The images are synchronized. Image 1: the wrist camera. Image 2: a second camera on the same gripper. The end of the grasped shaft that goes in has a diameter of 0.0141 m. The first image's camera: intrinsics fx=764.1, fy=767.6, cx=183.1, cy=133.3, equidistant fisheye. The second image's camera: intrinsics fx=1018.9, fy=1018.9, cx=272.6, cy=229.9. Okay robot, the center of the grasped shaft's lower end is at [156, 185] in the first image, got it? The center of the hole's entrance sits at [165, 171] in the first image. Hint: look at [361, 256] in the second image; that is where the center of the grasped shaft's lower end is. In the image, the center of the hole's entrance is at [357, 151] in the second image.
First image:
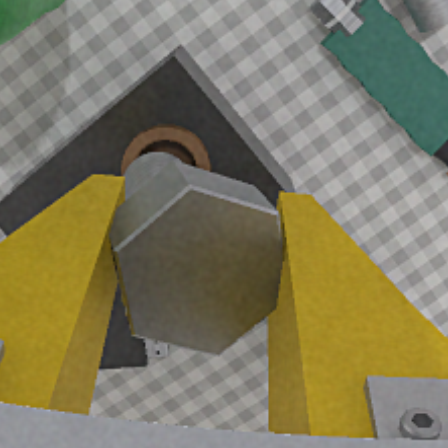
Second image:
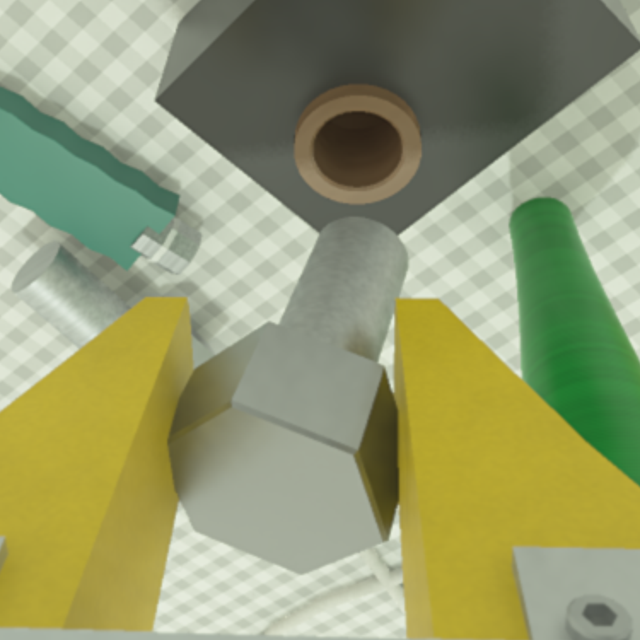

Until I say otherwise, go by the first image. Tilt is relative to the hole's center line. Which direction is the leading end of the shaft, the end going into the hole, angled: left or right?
left
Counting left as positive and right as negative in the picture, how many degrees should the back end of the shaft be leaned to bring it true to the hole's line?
13.8°
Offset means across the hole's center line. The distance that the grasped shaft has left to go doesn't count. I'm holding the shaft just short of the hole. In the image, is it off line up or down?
up
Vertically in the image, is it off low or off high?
High
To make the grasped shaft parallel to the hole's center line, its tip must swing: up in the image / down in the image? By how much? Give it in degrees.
down, 1.5°
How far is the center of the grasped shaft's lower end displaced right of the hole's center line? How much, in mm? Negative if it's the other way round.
-0.1
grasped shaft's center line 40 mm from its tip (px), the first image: [197, 261]
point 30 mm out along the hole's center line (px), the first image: [154, 210]
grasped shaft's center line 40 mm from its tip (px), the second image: [283, 458]
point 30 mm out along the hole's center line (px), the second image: [359, 264]
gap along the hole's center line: 24.0 mm
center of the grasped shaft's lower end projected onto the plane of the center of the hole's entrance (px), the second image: [359, 168]
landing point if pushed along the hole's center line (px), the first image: [165, 157]
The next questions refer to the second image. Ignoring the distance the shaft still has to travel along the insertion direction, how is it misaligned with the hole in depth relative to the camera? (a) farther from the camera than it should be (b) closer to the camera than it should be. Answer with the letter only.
a
